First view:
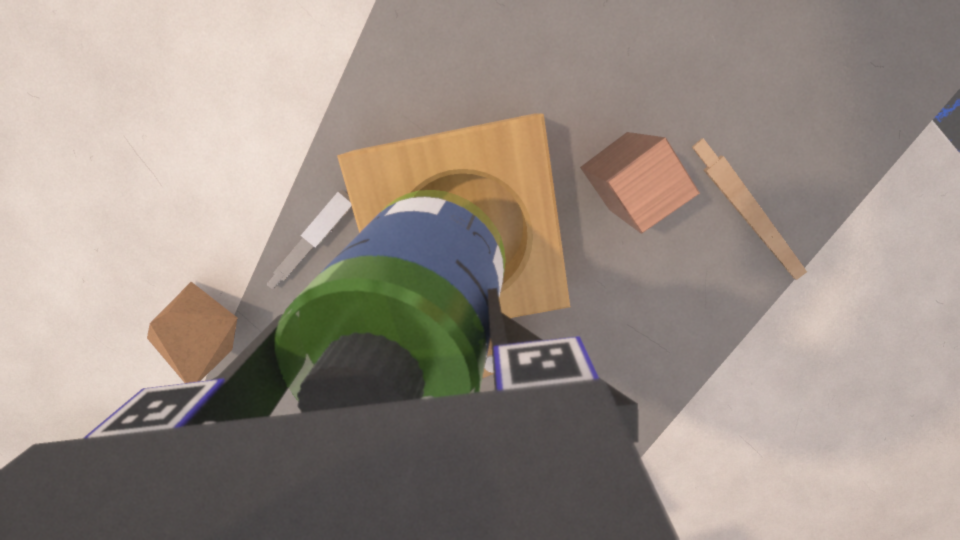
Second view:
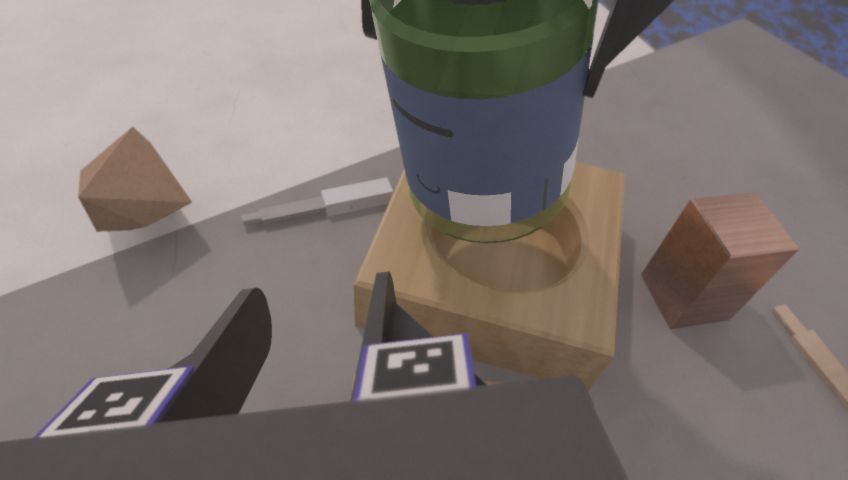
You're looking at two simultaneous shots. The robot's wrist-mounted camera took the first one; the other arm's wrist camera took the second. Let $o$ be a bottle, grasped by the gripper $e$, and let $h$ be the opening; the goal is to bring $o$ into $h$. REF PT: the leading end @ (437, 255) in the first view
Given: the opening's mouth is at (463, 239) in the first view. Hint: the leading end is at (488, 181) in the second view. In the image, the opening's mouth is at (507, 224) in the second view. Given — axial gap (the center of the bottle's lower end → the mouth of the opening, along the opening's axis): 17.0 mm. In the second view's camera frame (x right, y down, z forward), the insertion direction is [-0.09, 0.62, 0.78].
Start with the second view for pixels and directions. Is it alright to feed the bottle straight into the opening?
Not yet. Swing the bottle's rear end 10° to the right and 6° further from the camera, pivoting on its leading end. Shift the bottle 9.5 mm to the right. Then push it straight in.
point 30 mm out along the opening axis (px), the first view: (461, 262)
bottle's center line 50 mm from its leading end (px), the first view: (397, 331)
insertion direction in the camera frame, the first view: [-0.01, -0.33, 0.94]
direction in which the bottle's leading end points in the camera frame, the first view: [0.14, -0.45, 0.88]
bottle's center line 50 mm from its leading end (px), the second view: (484, 47)
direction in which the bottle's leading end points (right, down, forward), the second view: [0.11, 0.58, 0.81]
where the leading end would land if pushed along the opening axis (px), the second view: (480, 216)
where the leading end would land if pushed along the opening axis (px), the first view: (440, 242)
